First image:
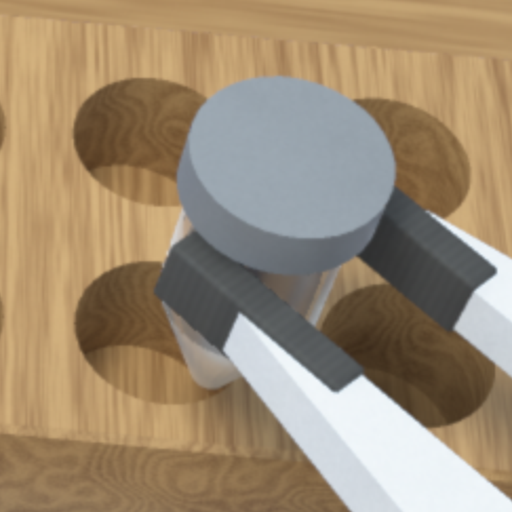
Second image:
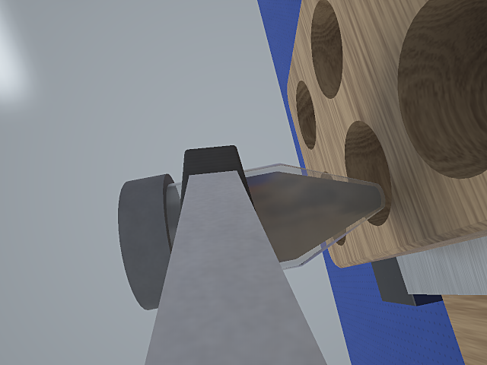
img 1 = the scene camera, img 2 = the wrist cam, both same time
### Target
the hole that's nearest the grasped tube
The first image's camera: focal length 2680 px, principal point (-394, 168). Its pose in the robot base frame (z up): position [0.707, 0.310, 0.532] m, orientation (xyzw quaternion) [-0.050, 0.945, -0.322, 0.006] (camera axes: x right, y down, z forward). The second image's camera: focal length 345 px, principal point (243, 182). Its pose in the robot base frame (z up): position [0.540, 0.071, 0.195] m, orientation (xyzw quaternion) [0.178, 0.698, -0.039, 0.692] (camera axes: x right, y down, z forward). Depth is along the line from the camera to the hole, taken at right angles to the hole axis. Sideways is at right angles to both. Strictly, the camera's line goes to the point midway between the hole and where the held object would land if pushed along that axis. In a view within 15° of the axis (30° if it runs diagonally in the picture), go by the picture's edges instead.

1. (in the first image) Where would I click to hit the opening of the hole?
(161, 331)
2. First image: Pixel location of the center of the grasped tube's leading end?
(209, 372)
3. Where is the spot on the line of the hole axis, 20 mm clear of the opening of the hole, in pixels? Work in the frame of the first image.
(183, 262)
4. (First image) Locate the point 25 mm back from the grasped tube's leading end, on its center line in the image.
(242, 286)
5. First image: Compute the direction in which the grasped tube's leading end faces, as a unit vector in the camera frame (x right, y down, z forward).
[-0.03, 0.61, 0.79]
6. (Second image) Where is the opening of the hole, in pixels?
(364, 173)
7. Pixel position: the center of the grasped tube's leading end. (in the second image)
(379, 196)
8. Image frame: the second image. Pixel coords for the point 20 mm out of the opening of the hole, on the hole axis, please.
(294, 187)
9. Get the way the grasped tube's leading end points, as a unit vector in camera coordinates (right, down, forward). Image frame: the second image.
[0.98, -0.19, 0.05]
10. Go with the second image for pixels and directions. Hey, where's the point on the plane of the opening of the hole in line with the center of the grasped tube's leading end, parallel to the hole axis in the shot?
(384, 195)
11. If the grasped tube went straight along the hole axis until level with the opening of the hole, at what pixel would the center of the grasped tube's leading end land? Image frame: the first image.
(207, 377)
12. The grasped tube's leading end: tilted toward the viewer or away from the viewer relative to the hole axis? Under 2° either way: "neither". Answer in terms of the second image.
neither
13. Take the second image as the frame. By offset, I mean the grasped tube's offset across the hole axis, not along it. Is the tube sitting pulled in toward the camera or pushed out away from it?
Pulled in toward the camera, 9.2 mm.
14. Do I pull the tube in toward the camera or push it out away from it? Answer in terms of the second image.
Push it out away from the camera, 9.2 mm.
